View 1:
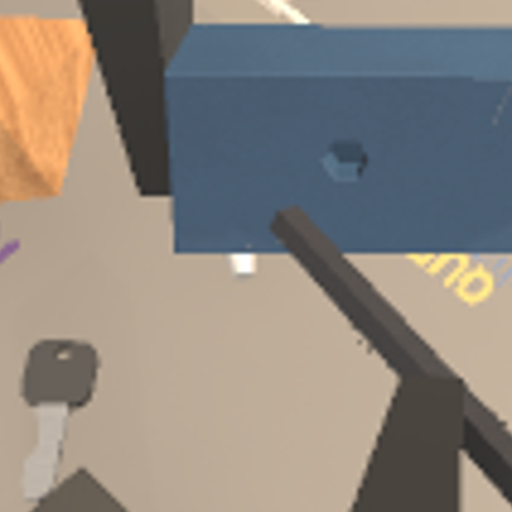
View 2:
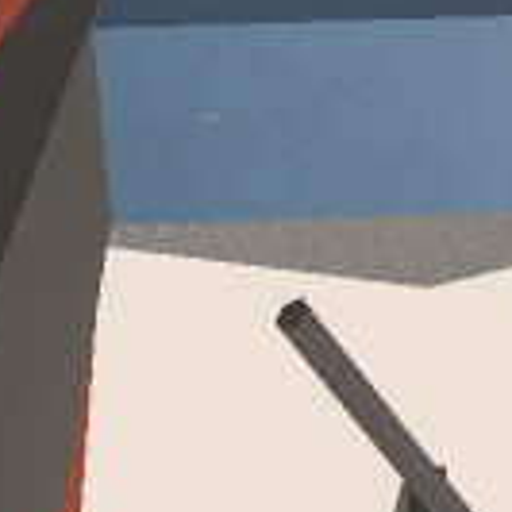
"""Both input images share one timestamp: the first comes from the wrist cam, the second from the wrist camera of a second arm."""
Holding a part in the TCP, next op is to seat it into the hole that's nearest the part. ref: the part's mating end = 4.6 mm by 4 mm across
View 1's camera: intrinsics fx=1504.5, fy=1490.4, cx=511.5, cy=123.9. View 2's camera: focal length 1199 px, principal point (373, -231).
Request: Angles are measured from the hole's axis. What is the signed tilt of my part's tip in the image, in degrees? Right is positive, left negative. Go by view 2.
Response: -28°

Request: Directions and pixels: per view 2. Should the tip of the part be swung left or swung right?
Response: It should be swung right.

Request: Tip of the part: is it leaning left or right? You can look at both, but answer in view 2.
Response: Left.

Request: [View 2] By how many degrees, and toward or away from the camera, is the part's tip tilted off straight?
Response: 4 degrees, toward the camera.

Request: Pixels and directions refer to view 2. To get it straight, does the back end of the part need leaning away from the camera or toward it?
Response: Toward the camera

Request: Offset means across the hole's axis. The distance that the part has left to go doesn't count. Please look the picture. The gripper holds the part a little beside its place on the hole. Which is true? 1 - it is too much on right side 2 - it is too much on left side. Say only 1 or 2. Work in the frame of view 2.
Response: 2

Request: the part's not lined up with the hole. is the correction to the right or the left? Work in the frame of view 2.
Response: to the right
